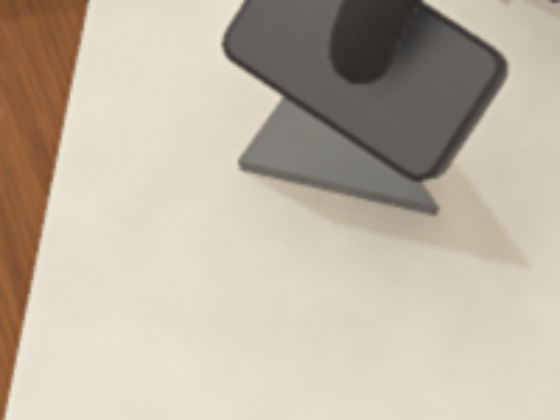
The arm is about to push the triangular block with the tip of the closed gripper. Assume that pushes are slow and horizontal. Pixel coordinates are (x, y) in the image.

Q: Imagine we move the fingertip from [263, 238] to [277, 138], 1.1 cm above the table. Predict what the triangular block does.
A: It slides, and turns clockwise by about 35° (seen from above).
